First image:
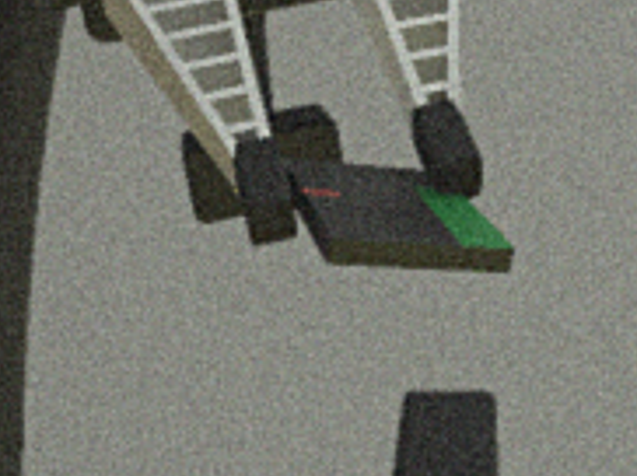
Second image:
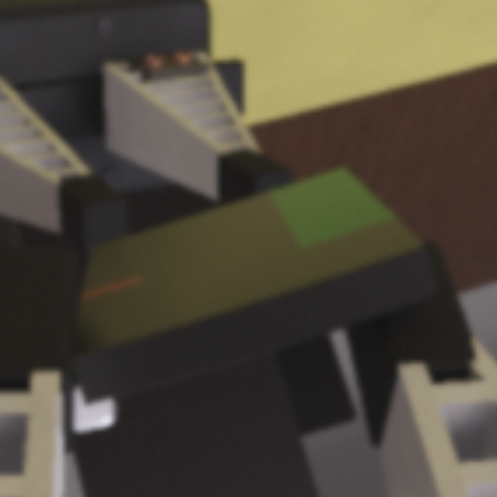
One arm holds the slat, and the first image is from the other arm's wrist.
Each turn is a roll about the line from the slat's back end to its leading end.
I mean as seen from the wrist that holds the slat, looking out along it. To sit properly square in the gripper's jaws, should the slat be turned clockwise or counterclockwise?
clockwise
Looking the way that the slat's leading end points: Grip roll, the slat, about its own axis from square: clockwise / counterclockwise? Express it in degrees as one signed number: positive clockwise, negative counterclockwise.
-18
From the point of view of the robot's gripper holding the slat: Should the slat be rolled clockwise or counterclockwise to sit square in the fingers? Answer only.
clockwise
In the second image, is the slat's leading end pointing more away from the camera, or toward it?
away
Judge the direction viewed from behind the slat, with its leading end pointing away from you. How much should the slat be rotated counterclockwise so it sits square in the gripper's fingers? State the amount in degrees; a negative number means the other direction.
-18
